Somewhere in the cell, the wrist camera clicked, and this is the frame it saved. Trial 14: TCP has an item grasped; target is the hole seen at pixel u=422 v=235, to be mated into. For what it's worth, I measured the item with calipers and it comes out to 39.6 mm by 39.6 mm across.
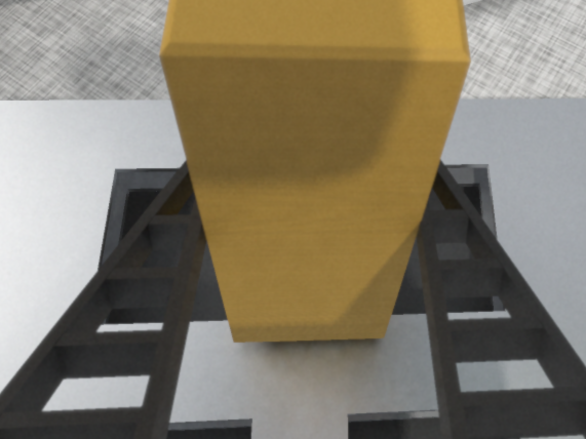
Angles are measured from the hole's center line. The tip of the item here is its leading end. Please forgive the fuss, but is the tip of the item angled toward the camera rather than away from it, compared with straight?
Yes
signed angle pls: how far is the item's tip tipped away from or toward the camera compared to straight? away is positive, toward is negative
-4°
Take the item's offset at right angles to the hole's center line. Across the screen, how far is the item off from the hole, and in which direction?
31 mm to the left
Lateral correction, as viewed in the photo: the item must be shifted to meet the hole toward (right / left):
Right
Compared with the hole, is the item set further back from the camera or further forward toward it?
Further forward
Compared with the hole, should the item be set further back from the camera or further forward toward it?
Further back
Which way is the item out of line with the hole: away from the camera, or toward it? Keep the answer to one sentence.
It is out of line toward the camera.
